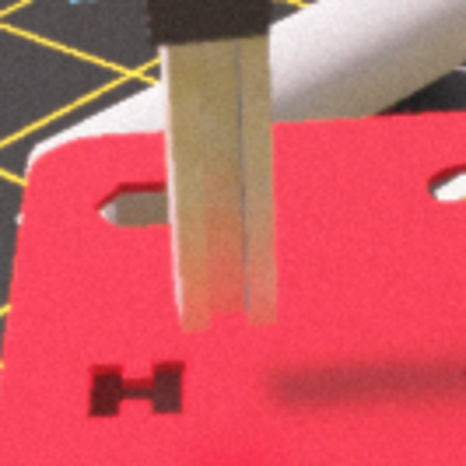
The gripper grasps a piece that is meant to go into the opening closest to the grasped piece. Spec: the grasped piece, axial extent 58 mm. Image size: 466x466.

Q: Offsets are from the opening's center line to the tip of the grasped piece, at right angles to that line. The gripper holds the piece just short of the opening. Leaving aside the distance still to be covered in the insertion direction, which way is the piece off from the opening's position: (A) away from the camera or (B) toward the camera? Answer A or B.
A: B

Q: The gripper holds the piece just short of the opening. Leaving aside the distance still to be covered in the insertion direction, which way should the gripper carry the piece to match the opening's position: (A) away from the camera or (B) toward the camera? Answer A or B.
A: A

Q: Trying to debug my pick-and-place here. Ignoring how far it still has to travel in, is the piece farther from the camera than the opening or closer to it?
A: Closer

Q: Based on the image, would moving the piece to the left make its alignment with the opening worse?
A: No
